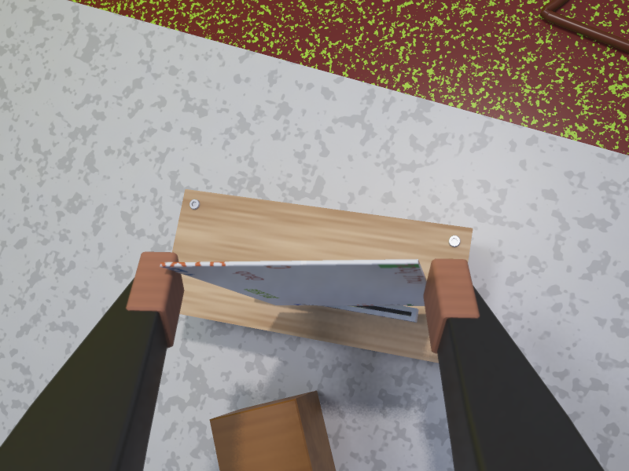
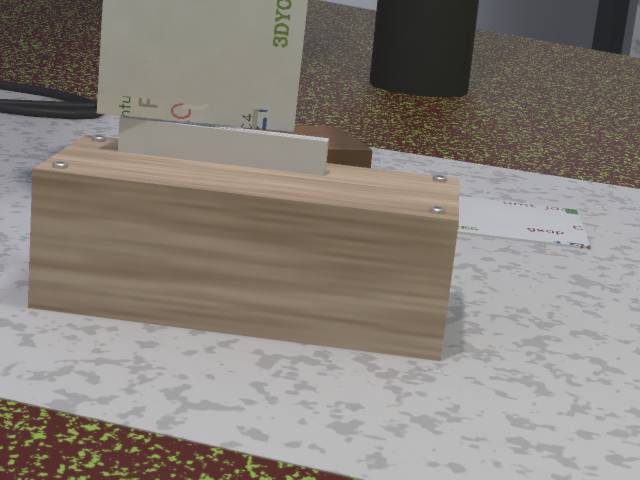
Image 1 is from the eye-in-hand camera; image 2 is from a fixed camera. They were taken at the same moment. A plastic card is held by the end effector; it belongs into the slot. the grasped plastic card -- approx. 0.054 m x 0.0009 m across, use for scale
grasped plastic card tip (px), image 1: [353, 304]
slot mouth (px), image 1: [330, 300]
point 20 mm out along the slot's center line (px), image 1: [318, 296]
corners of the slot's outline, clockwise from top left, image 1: [258, 285], [408, 311], [407, 315], [257, 289]
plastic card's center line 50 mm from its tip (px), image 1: [321, 285]
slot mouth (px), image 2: [224, 127]
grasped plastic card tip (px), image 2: [195, 122]
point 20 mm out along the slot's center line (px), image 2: [229, 55]
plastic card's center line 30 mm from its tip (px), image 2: [204, 13]
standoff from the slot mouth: 0.5 mm
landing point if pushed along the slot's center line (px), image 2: [195, 124]
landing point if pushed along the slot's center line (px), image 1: [353, 304]
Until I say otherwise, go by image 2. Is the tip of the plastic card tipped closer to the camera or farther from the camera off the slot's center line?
farther
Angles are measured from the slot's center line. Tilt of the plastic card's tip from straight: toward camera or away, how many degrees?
Away, 3°
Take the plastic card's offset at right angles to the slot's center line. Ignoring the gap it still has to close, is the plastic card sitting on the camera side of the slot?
No
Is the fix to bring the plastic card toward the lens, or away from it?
Toward the lens, 1.5 mm.
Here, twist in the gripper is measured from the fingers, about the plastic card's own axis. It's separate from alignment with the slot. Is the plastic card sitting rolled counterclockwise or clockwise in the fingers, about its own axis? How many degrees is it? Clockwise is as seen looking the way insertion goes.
0 degrees
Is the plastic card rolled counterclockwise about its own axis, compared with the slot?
yes
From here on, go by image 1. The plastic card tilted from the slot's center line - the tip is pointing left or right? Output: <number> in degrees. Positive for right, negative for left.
1
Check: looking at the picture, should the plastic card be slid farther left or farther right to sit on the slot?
Farther left
